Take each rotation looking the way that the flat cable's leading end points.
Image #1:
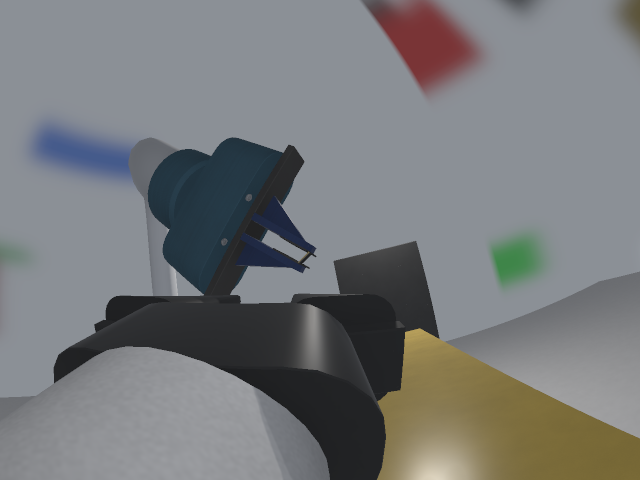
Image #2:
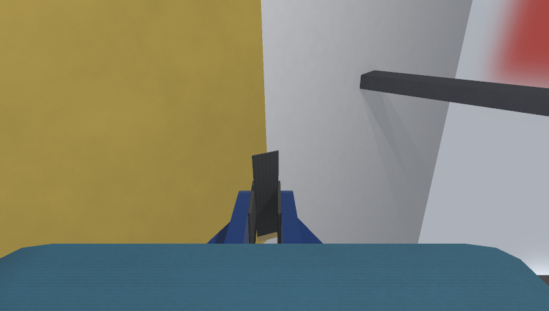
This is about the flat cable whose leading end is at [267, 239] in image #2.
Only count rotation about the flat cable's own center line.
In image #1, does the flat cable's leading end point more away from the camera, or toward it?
toward
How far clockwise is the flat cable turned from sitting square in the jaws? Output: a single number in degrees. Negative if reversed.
-16.6
